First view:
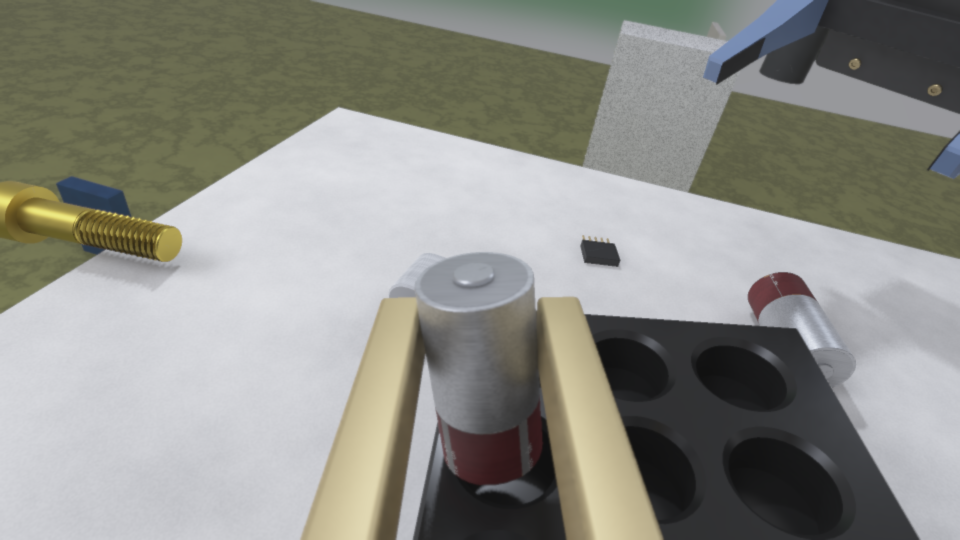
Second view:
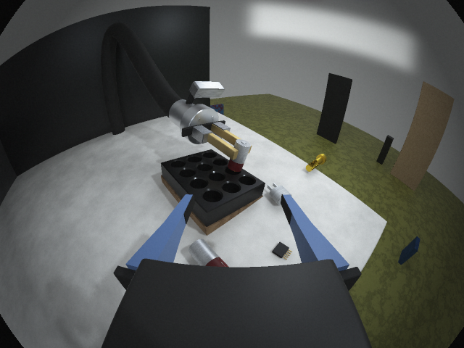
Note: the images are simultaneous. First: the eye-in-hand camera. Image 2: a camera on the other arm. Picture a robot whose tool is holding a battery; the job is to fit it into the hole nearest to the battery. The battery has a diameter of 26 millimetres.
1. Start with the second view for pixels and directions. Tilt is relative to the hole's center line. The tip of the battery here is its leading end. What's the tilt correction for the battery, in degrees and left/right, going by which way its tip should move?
10° right

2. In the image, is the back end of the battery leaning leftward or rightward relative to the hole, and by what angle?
Rightward, 10°

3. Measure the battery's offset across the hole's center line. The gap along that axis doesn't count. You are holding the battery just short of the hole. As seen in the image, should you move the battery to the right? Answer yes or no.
No

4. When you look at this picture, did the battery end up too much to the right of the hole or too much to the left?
right

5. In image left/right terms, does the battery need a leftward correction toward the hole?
Yes

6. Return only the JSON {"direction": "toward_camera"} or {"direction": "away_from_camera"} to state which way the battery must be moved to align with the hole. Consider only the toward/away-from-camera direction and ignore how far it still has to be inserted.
{"direction": "toward_camera"}

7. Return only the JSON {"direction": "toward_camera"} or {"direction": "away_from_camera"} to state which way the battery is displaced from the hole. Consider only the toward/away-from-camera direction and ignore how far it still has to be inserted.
{"direction": "away_from_camera"}
